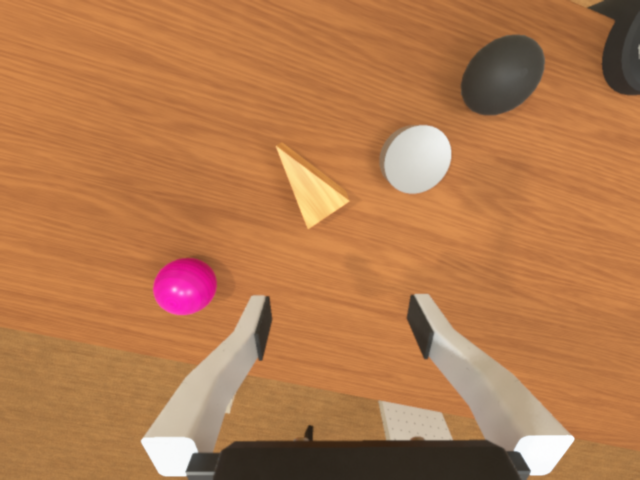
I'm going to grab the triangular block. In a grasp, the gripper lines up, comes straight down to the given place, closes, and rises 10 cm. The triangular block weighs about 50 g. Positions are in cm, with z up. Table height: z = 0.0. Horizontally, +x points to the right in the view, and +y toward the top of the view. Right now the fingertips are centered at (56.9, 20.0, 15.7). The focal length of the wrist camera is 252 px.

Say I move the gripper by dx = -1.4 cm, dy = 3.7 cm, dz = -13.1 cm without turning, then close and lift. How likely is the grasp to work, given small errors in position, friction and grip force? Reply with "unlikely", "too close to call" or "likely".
likely

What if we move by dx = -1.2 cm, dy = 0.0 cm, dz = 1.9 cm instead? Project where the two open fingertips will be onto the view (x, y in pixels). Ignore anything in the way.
(242, 330) and (396, 329)

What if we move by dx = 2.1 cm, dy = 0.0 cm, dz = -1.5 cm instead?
(305, 293) and (432, 292)
